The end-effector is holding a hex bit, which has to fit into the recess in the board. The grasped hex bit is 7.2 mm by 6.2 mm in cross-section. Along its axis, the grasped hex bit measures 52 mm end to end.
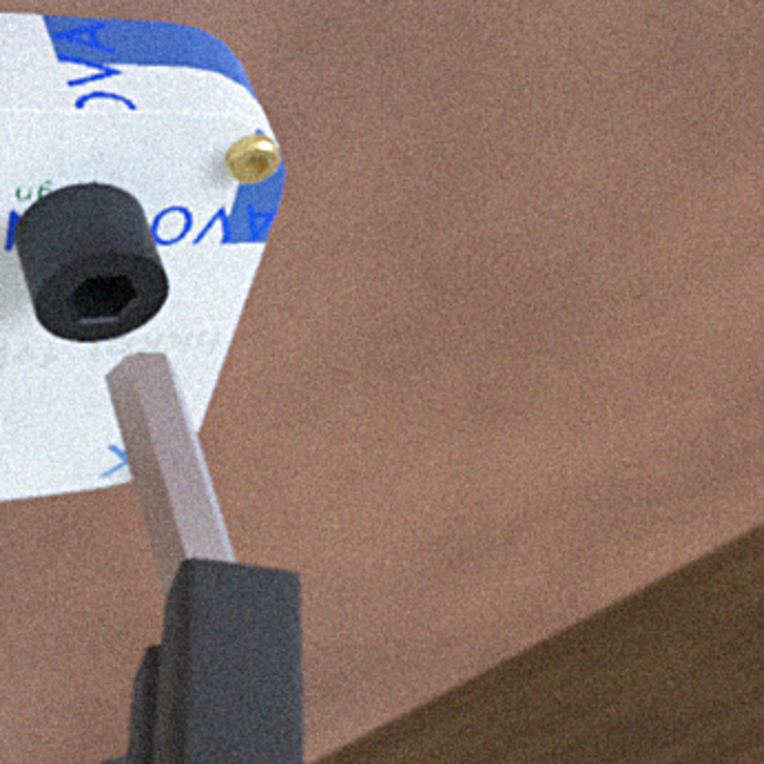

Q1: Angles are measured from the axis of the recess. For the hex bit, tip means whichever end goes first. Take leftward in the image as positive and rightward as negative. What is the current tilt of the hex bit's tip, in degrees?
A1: -1.6°
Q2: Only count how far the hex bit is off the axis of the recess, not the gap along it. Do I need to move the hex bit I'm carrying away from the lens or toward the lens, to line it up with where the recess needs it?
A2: I need to move it away from the lens.
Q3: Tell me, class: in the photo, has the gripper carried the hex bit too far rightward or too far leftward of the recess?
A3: It has carried it too far rightward.
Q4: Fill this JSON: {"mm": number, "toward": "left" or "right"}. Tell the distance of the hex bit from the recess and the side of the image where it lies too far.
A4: {"mm": 1, "toward": "right"}
